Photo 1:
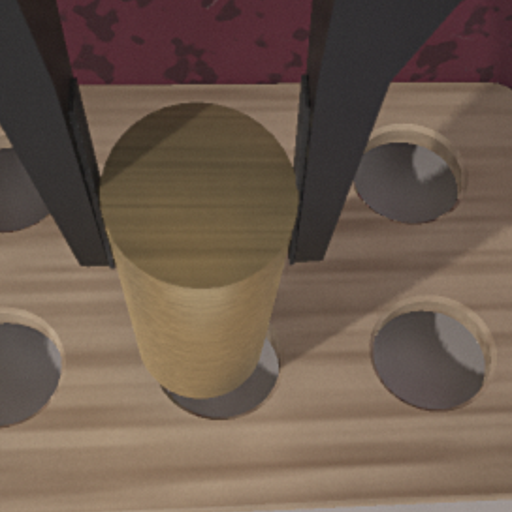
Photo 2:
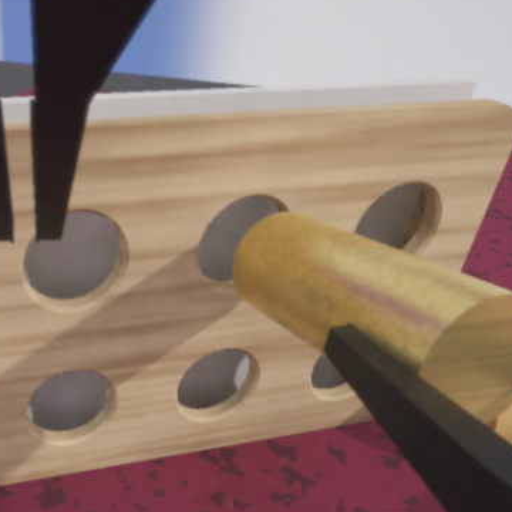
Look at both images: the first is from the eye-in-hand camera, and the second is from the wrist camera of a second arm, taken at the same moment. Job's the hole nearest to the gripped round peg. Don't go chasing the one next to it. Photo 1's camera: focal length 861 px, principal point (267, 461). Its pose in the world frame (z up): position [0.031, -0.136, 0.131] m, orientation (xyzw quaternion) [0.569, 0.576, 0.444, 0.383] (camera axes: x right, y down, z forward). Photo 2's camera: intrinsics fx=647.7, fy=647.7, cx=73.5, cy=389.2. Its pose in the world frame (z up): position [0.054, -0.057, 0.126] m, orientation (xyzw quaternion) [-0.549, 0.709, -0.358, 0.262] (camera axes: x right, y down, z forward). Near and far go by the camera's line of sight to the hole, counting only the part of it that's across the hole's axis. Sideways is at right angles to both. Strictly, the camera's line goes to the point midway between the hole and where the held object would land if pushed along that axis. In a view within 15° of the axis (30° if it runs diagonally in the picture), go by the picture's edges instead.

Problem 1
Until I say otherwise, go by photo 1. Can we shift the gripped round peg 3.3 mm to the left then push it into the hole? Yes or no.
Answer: No. That move goes the wrong way. Tilt the gripped round peg's rear end 10° away from the viewer, pivoting on its tip. Move the gripped round peg 3.3 mm to the right. Then guide it straight in.
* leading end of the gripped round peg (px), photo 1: (200, 337)
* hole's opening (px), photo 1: (219, 359)
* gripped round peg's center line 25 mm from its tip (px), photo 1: (200, 288)
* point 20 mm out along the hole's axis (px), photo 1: (220, 306)
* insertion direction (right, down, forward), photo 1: [-0.06, 0.32, 0.95]
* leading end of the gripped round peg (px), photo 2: (277, 262)
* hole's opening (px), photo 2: (245, 246)
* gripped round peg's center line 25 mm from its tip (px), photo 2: (349, 298)
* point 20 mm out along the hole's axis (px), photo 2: (290, 287)
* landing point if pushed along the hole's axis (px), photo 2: (258, 245)
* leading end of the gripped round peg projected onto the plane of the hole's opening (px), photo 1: (201, 359)
